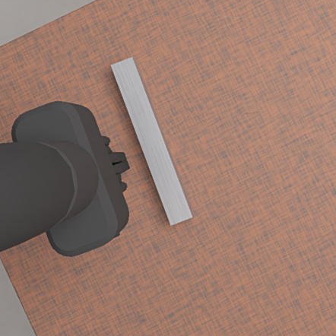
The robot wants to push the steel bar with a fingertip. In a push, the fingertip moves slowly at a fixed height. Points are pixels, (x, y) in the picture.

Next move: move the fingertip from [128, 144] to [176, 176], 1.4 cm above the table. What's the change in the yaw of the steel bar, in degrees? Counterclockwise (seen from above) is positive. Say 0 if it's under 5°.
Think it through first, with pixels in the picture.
In the picture, it goes mostly right.
The center of mass is at [153, 140].
The push's line passes below the center of mass.
Pushing right, below the center of mass, turns it counterclockwise.
Answer: 13
